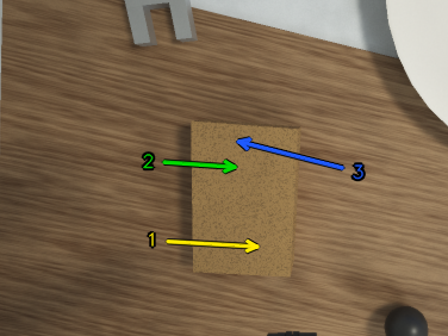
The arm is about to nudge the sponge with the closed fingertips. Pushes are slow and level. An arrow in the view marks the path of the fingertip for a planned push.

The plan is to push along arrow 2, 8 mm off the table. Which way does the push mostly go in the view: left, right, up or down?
right

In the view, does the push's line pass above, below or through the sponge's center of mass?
Above it

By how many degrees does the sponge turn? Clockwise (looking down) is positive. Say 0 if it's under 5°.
18
